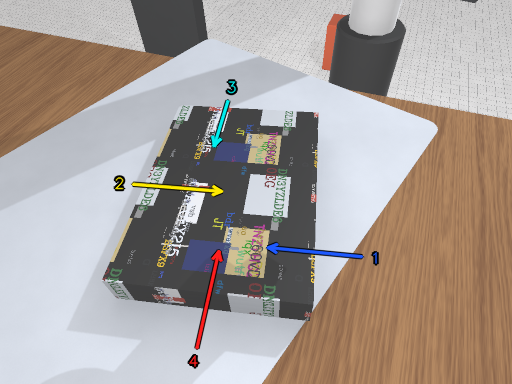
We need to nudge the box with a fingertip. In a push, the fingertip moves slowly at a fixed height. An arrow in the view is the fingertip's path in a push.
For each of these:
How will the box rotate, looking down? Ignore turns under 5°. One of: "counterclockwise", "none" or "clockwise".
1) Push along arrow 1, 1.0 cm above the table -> clockwise
